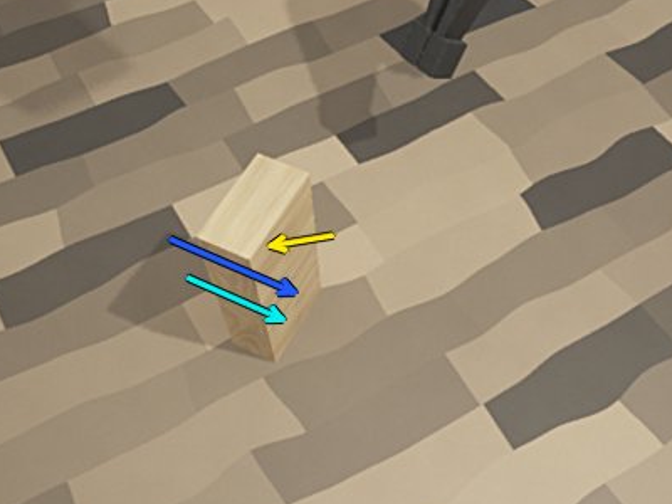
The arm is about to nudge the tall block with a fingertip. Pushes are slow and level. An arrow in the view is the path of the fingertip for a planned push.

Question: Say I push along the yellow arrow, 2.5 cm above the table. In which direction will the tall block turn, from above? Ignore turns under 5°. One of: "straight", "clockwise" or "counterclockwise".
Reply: counterclockwise
